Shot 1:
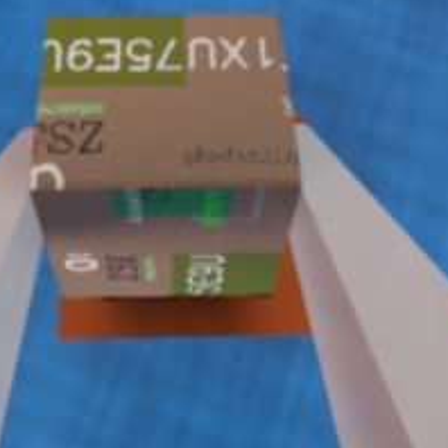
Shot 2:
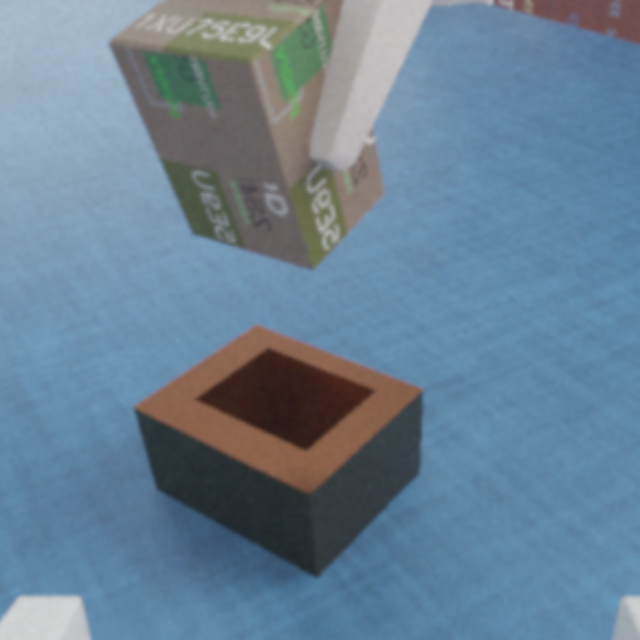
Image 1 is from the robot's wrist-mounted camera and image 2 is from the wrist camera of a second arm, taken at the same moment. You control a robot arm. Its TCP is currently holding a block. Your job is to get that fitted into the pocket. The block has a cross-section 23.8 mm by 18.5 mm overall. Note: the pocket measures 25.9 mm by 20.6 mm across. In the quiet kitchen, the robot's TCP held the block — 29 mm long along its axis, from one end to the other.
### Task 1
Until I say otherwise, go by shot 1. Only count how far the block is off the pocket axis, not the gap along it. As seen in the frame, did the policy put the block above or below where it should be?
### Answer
Below

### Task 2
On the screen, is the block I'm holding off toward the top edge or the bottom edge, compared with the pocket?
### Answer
bottom

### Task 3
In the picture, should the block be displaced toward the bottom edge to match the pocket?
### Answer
No

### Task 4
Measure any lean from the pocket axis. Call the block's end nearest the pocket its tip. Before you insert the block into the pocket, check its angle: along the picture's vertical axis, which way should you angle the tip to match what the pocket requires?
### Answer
Up

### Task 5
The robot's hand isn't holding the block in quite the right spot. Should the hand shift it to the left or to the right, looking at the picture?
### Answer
It should shift it to the right.
